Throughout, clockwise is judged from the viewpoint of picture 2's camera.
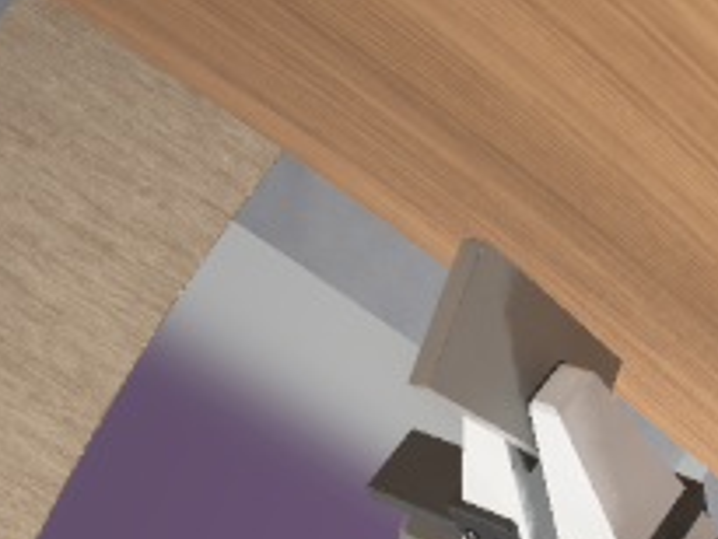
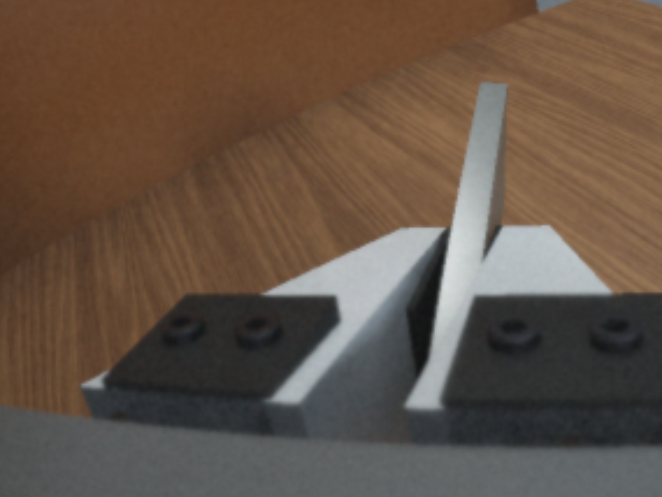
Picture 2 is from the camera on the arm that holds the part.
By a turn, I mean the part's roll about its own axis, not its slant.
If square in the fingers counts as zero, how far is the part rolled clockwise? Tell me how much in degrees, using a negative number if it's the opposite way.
7
